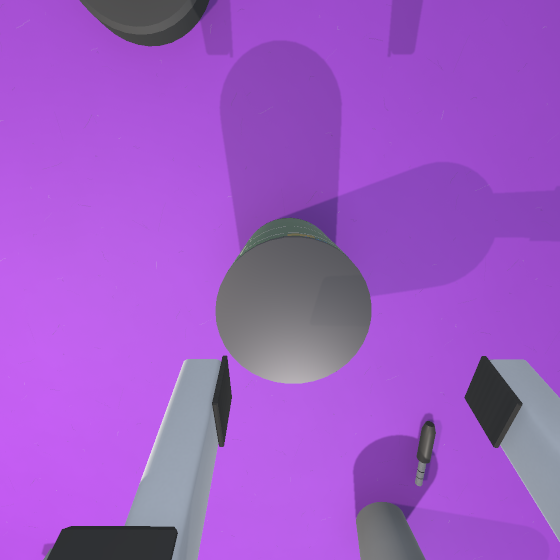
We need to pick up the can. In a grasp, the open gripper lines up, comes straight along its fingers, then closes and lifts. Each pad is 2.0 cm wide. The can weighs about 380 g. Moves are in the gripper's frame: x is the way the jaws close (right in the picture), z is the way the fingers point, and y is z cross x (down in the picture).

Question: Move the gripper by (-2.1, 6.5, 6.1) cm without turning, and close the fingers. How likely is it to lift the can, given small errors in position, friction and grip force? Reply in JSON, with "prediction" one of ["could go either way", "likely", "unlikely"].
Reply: {"prediction": "unlikely"}
